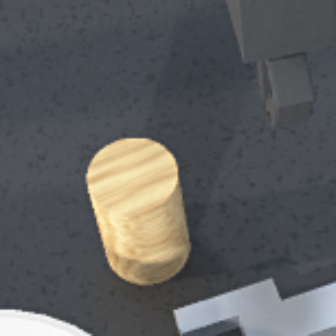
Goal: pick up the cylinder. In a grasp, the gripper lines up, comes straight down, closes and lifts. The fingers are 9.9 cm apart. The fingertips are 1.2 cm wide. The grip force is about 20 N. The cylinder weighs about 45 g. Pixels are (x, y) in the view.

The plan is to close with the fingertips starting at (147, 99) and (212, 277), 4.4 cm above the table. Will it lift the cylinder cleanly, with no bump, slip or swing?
No
